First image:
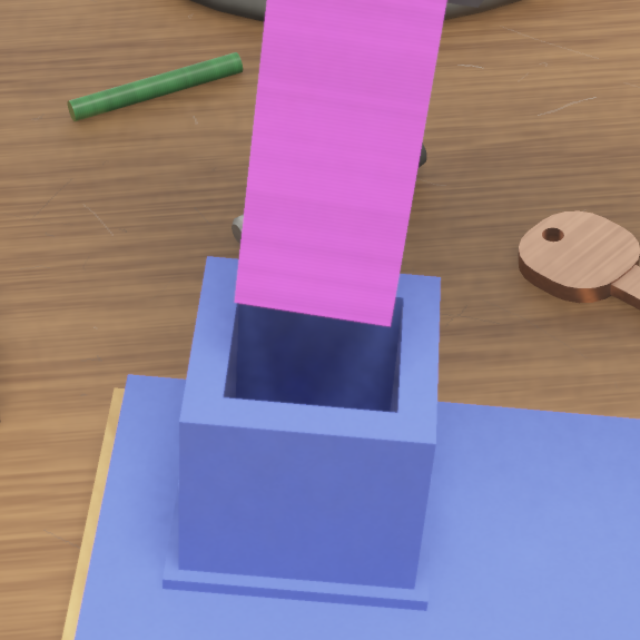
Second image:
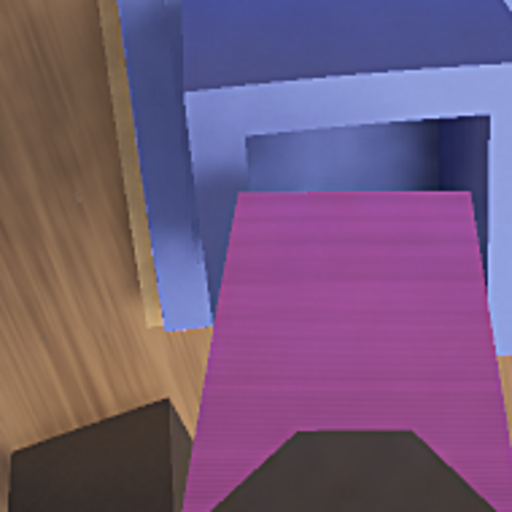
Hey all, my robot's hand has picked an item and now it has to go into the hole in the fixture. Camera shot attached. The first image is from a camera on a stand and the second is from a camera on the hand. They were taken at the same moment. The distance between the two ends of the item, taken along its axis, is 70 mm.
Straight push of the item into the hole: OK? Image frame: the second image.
Not yet. Swing the item's tail end 6.5° right and 4.2° away from the camera, pivoting on its tip. Roll it 2.5° counterclockwise, as seen from its tail end. Shift the item 3.1 mm right. Then push it straight in.
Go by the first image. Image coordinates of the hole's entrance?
(316, 345)
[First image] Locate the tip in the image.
(320, 271)
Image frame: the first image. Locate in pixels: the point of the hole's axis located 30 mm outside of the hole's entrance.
(330, 168)
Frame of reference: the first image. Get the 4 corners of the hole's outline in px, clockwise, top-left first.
(239, 283), (403, 297), (398, 412), (222, 397)
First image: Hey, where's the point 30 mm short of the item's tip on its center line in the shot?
(348, 69)
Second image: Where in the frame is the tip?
(354, 292)
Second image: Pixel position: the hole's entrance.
(372, 230)
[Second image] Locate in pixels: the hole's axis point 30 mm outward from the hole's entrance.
(422, 411)
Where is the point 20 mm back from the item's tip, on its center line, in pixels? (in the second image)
(353, 414)
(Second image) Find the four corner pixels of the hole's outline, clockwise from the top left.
(244, 136), (490, 114), (487, 316), (265, 340)
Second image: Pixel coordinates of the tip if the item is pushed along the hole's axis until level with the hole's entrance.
(341, 236)
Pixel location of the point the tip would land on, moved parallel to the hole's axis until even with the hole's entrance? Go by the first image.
(315, 330)
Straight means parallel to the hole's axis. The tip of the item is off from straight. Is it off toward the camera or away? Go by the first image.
toward
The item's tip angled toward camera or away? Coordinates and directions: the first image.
toward
